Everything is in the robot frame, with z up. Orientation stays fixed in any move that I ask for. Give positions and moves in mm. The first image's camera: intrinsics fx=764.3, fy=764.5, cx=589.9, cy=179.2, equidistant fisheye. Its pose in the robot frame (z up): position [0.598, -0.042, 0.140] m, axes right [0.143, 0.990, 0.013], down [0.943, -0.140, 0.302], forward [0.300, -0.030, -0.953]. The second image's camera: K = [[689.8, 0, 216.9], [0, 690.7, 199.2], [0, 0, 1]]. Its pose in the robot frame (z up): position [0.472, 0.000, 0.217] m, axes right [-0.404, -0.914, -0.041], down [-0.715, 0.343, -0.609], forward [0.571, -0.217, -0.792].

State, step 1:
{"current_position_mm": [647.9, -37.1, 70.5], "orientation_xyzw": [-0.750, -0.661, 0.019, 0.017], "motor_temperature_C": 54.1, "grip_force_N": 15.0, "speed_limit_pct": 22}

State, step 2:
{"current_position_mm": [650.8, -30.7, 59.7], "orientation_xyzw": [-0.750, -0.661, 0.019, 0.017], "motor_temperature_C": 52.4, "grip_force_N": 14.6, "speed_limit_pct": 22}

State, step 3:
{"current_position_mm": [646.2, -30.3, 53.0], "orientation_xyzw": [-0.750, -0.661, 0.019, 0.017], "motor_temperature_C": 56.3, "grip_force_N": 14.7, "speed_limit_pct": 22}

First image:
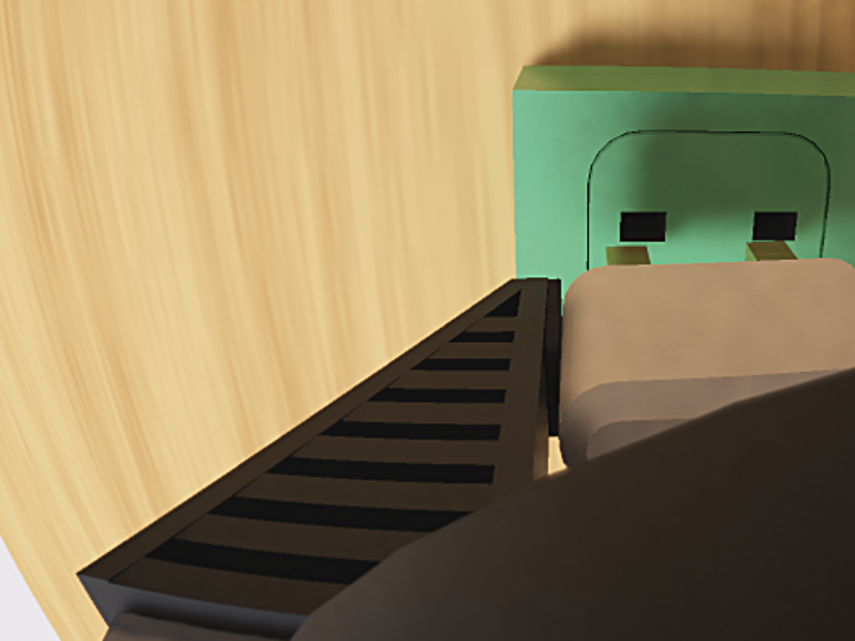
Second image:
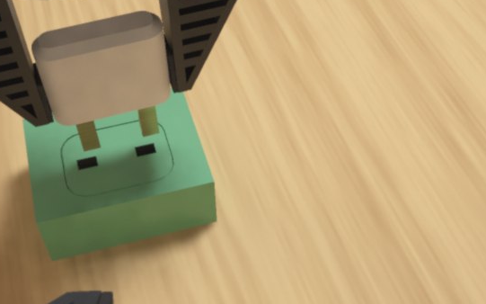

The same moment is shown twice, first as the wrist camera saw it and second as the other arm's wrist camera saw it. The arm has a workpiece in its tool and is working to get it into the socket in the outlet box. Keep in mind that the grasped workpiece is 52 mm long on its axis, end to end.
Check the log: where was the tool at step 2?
[650.8, -30.7, 59.7]

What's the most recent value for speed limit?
22%

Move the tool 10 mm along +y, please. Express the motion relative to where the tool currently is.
[0.0, 10.0, 0.0]
